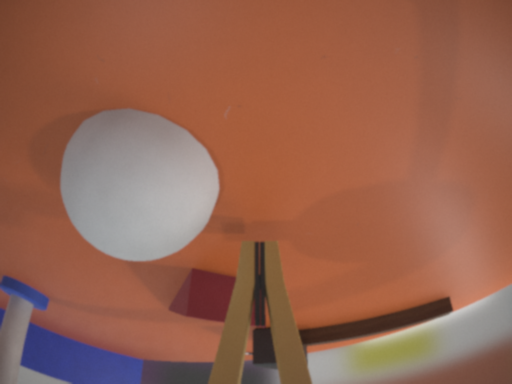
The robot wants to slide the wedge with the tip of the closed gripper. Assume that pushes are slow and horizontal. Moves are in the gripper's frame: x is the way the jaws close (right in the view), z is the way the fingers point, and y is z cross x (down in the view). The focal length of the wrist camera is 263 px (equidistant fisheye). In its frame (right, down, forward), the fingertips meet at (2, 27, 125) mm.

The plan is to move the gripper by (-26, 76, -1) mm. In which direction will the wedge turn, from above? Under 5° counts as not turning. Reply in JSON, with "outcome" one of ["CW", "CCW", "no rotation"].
{"outcome": "no rotation"}
